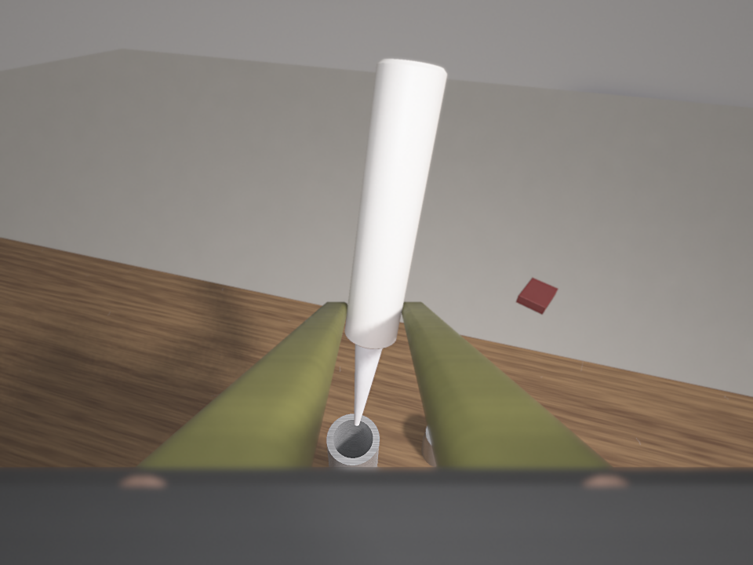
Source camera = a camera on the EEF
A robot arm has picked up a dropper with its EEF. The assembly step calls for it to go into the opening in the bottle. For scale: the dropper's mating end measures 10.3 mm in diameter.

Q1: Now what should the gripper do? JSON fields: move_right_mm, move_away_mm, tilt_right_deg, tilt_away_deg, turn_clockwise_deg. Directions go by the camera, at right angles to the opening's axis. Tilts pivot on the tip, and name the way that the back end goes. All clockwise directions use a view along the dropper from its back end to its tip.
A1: {"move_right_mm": -1.3, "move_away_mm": 1.2, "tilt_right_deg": -6, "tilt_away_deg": -14, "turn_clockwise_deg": 0}
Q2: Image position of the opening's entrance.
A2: [353, 438]
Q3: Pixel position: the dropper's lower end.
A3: [356, 423]
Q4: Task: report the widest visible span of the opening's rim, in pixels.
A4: 40 px
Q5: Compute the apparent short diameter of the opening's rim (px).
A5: 38 px
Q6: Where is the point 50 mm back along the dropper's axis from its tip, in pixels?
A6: [374, 310]
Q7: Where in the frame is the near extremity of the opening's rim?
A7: [353, 458]
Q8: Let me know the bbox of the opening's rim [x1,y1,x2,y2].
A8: [333, 419, 372, 458]
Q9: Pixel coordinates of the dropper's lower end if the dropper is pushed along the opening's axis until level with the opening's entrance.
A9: [356, 441]
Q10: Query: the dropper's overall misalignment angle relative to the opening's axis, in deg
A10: 15 deg
